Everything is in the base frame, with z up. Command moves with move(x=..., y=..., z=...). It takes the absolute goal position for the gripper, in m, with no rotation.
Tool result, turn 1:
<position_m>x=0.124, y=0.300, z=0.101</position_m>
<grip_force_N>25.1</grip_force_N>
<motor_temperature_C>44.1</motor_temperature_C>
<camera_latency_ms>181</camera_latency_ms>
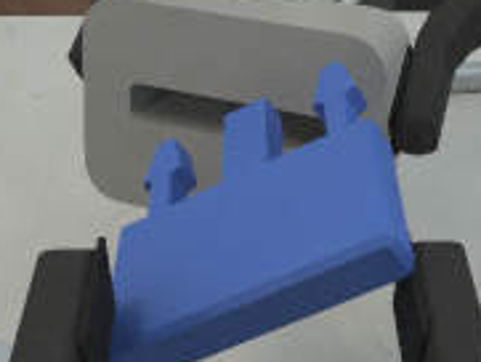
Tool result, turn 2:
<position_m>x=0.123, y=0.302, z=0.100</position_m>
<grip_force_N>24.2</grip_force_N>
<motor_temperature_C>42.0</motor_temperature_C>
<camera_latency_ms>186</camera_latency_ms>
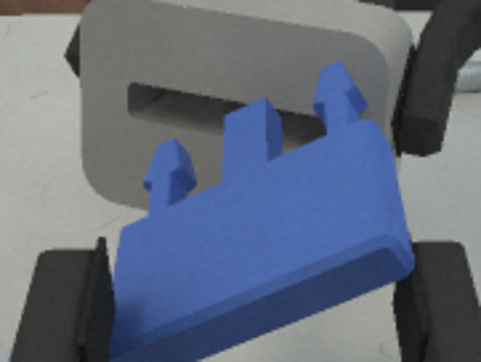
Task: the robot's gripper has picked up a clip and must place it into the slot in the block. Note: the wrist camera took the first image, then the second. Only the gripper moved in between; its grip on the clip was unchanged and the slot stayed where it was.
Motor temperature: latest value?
42.0 C

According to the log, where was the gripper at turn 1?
x=0.124, y=0.300, z=0.101

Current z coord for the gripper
0.100 m
